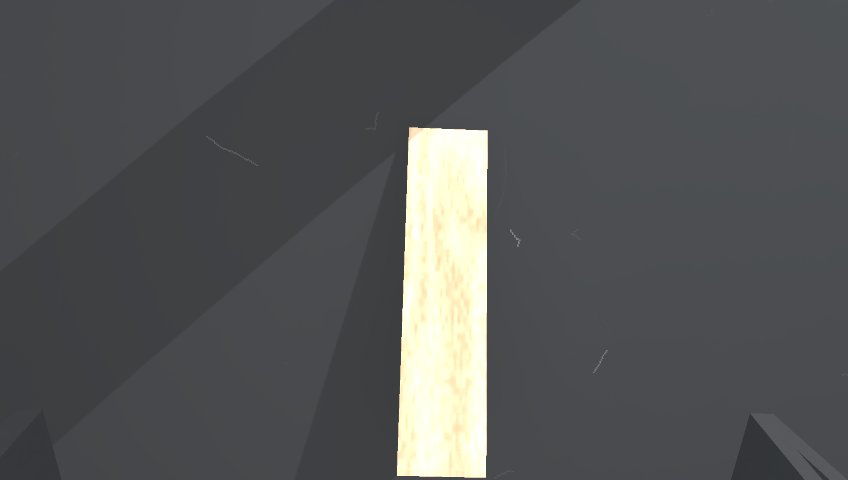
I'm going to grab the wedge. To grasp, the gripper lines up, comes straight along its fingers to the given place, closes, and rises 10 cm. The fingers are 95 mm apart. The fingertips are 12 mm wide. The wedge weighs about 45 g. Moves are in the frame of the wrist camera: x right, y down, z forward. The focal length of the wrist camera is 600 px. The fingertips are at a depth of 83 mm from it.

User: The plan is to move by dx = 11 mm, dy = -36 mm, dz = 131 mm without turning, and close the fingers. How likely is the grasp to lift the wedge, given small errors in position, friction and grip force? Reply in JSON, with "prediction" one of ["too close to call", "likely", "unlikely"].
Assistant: {"prediction": "likely"}

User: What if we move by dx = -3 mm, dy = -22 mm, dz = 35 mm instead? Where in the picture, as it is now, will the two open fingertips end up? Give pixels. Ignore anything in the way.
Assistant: [146, 273] and [630, 279]
